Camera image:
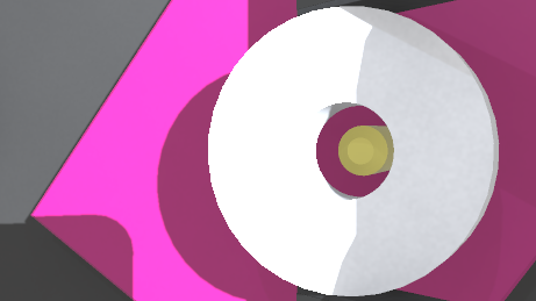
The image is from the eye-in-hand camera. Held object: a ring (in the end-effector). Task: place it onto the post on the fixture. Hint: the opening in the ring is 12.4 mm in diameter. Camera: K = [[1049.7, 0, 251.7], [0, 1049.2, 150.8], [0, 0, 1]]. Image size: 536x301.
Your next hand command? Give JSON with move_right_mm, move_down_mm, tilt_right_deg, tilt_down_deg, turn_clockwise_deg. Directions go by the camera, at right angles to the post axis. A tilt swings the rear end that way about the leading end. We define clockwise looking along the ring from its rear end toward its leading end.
{"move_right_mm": -0.1, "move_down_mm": 0.0, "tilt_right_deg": 0, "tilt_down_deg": 1, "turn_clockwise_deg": 0}

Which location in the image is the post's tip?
(360, 150)

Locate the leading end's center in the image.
(360, 151)

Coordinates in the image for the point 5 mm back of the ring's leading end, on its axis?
(352, 151)

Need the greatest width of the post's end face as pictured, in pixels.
27

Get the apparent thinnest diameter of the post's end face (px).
26

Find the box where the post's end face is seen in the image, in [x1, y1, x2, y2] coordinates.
[347, 137, 373, 164]

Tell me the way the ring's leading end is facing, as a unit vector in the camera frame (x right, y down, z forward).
[0.29, 0.00, 0.96]

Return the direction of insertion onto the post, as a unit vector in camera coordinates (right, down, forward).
[0.29, -0.02, 0.96]

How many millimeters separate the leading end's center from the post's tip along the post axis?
Can't tell exactly from nearly end-on: roughly 0 to 5 mm. A look from the side would help.

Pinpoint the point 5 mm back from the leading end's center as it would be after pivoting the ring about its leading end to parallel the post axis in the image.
(352, 152)

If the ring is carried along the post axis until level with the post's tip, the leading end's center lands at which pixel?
(361, 151)
